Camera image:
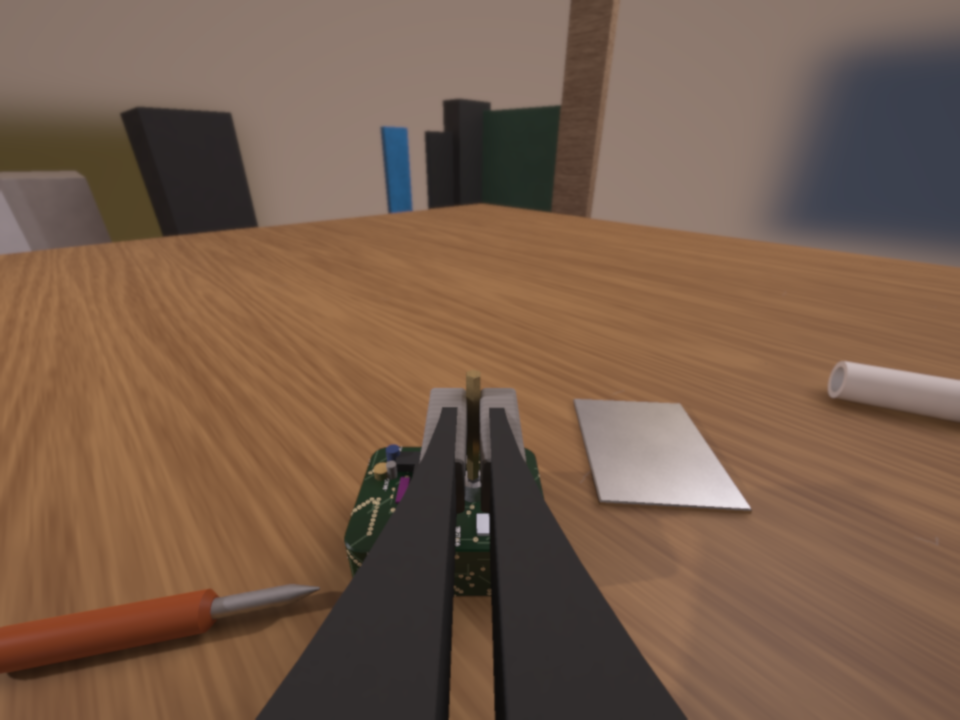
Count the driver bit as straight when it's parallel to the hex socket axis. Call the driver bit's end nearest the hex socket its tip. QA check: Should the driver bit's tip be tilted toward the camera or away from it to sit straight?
The tip should be tilted 2° toward the camera.
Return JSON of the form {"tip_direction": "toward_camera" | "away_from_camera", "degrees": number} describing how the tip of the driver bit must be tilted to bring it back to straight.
{"tip_direction": "toward_camera", "degrees": 2}
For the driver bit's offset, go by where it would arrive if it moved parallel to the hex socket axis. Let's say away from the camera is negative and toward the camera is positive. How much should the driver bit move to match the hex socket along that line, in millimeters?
-1 mm
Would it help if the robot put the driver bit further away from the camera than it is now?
Yes
